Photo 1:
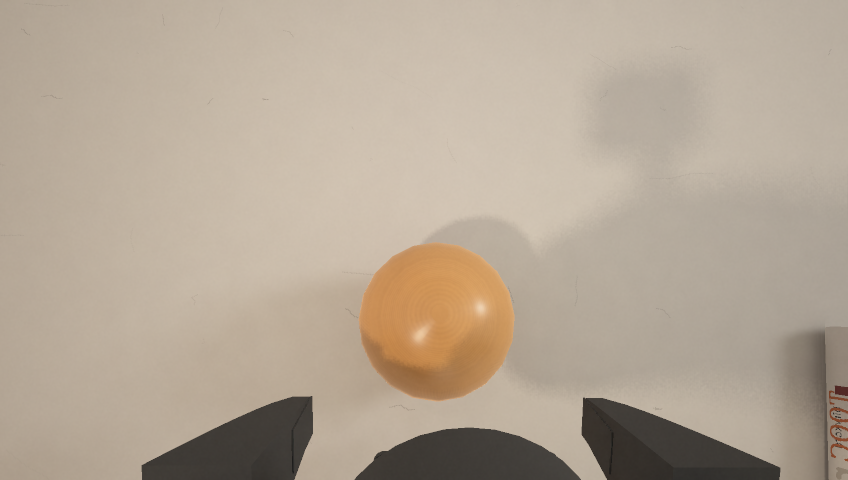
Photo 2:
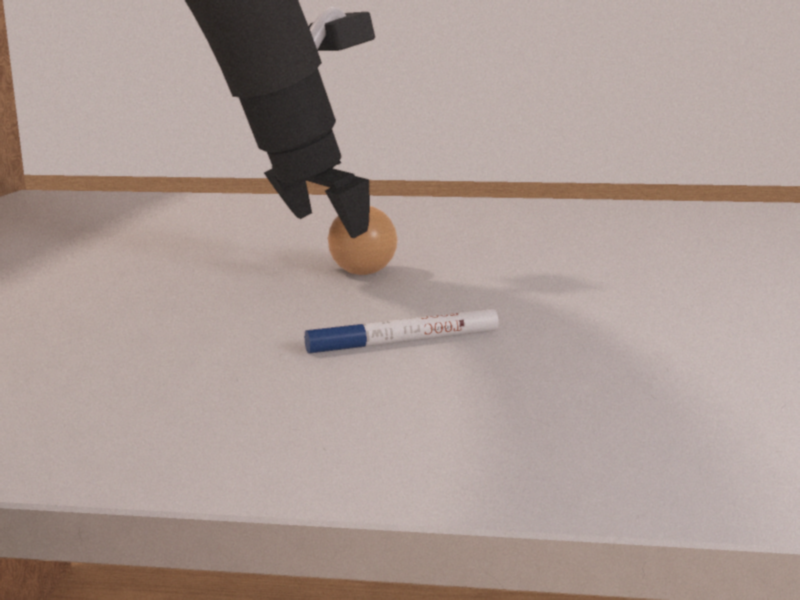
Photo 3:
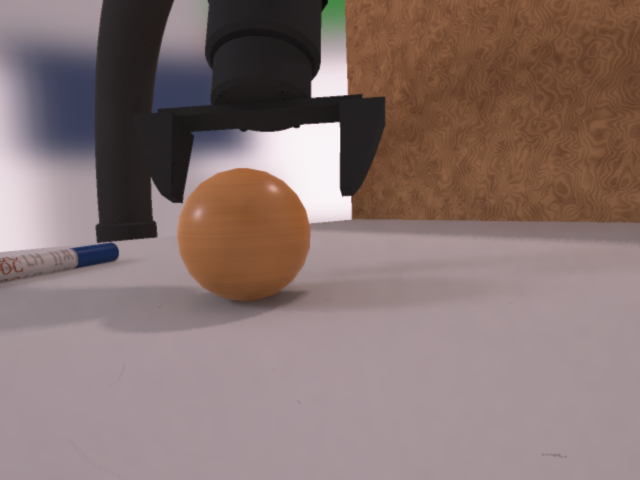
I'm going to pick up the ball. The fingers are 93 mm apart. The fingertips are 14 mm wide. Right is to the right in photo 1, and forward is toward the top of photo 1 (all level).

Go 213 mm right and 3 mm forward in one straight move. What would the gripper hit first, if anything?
Nothing
